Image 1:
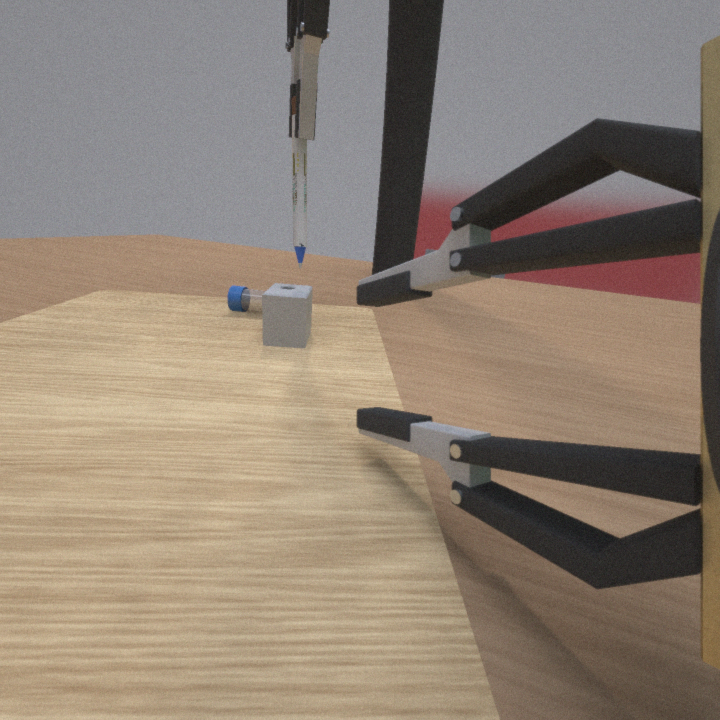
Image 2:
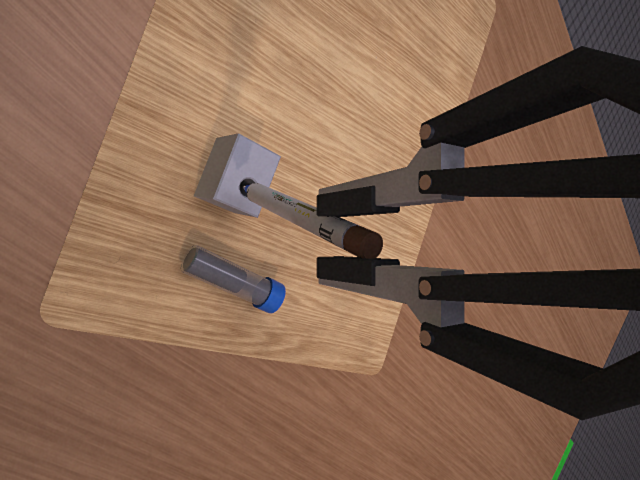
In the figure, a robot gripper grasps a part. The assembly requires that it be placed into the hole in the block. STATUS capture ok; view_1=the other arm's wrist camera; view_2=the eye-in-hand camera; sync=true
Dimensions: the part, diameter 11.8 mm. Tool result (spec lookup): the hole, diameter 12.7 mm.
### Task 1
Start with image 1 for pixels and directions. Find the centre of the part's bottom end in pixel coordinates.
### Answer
[300, 268]
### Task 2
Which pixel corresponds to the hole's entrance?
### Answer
[287, 287]
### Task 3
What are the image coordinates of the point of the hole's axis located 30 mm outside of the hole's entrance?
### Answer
[287, 251]
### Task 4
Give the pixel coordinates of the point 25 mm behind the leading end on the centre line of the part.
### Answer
[300, 237]
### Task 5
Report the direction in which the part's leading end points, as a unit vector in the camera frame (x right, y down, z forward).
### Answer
[-0.03, 0.97, 0.23]
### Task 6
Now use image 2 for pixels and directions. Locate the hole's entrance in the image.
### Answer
[248, 187]
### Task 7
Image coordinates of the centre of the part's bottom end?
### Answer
[244, 187]
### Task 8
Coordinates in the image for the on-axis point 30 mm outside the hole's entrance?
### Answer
[268, 189]
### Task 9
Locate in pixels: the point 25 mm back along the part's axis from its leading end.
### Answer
[260, 194]
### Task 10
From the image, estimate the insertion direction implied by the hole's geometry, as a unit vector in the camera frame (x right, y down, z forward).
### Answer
[-0.56, -0.13, 0.82]
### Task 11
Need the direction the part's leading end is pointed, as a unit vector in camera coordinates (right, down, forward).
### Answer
[-0.54, -0.29, 0.79]
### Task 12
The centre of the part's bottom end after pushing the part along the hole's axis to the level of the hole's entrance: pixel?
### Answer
[234, 186]
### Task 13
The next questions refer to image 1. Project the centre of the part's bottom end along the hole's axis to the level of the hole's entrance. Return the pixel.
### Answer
[299, 287]
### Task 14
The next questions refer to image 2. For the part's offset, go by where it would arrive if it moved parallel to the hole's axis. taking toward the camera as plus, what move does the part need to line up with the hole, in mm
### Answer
-10.6 mm
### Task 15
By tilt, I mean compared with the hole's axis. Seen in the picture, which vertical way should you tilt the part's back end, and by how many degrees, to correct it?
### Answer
Up, 9.0°
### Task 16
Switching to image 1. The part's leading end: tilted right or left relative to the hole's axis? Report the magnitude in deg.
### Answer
1.5° right
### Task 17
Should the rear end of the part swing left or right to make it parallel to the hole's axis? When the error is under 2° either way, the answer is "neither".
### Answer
neither
